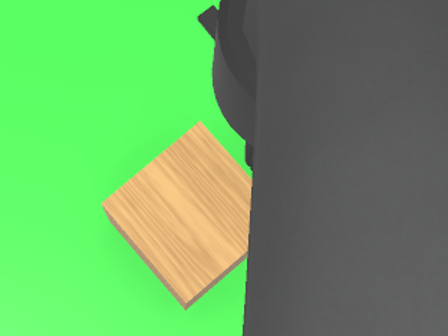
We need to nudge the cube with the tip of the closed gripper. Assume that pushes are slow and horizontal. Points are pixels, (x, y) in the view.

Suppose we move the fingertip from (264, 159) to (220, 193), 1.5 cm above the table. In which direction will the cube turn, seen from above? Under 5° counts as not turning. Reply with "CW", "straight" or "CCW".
straight
